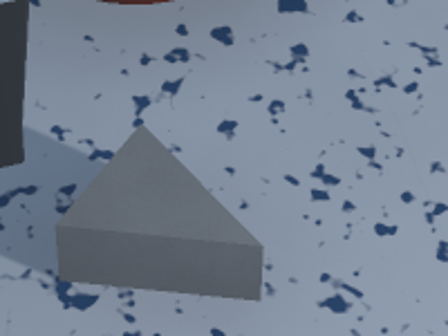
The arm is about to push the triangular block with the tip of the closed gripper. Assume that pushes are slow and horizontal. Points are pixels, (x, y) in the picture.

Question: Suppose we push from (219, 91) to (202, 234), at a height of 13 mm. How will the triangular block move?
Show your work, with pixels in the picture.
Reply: In the picture, it goes mostly down.
The center of mass is at (153, 225).
The push's line passes right of the center of mass.
Pushing down, right of the center of mass, turns it clockwise.
Answer: It slides, and turns clockwise by about 20° (seen from above).
